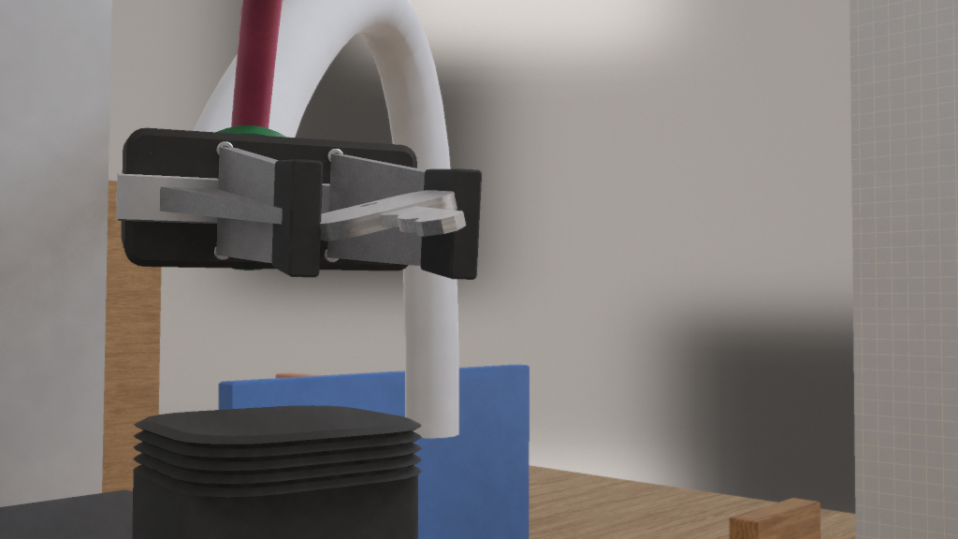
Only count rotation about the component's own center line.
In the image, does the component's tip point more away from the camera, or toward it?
toward

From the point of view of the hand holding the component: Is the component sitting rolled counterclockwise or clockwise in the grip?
clockwise
